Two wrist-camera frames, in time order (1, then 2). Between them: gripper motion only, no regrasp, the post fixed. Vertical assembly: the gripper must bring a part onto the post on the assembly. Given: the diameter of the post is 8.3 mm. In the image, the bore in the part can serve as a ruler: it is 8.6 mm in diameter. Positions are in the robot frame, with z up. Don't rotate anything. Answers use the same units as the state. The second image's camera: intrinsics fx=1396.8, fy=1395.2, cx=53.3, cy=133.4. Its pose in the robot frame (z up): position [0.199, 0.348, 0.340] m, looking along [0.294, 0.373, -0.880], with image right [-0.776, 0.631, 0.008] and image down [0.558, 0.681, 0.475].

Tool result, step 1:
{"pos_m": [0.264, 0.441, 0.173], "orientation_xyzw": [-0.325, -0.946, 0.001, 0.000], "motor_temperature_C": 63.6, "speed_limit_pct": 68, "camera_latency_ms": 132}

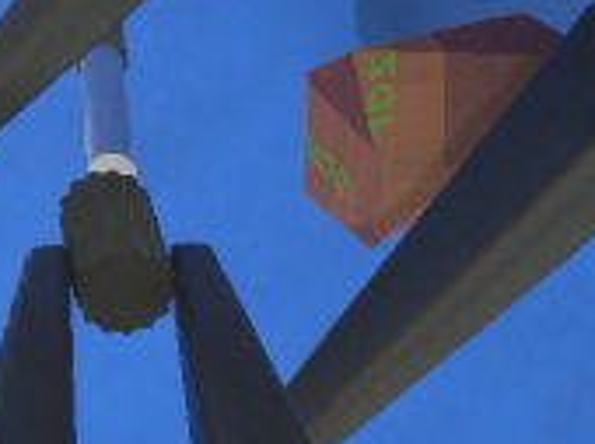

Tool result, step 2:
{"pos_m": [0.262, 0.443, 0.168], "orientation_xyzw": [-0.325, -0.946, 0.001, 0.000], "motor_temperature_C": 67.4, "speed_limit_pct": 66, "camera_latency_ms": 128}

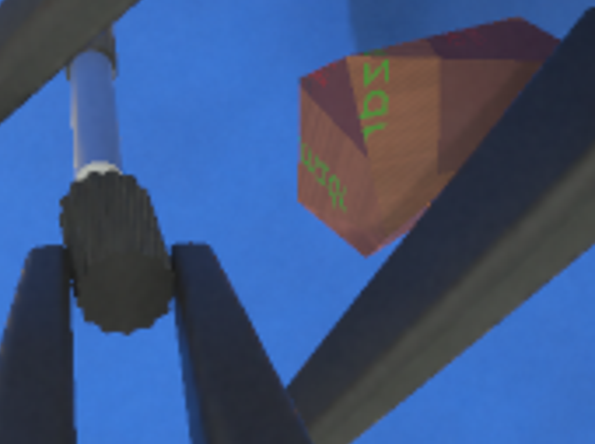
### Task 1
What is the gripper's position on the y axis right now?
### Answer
0.443
